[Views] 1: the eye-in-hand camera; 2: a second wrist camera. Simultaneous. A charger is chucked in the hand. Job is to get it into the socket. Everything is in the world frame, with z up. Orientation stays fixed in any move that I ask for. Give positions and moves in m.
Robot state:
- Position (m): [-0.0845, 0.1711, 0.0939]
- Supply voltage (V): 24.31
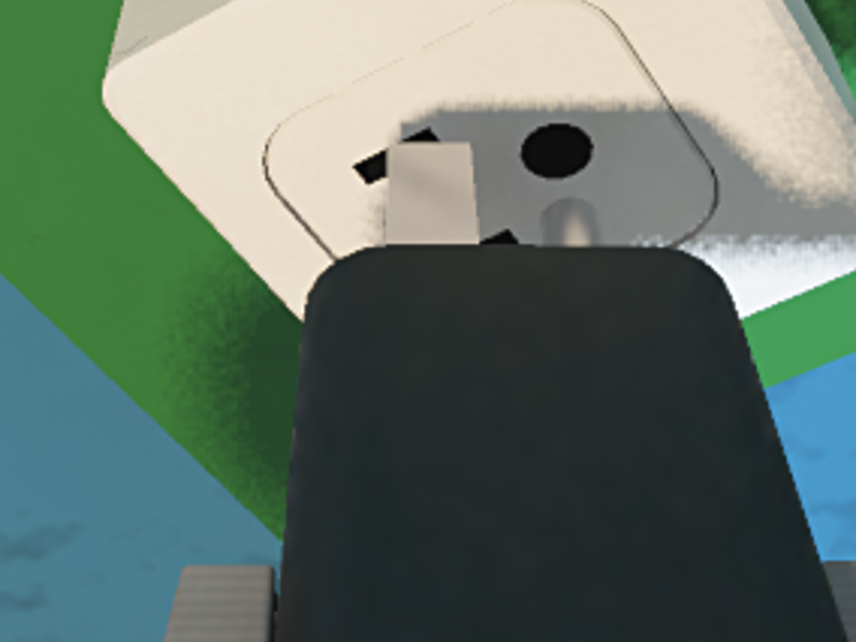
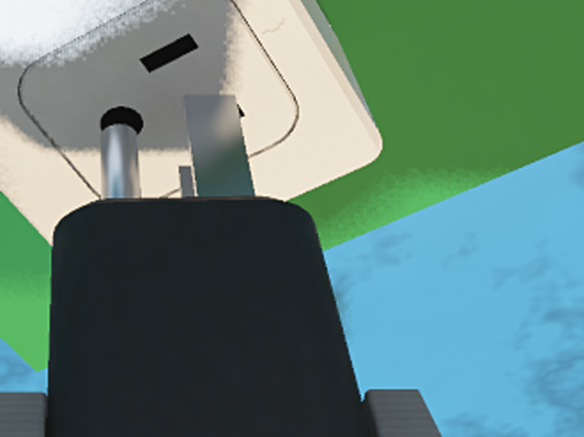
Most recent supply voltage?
24.31 V
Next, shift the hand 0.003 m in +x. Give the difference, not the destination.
[0.0030, 0.0000, 0.0000]
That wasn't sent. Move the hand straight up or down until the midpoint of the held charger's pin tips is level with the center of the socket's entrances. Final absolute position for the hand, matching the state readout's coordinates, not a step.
[-0.0845, 0.1711, 0.0887]
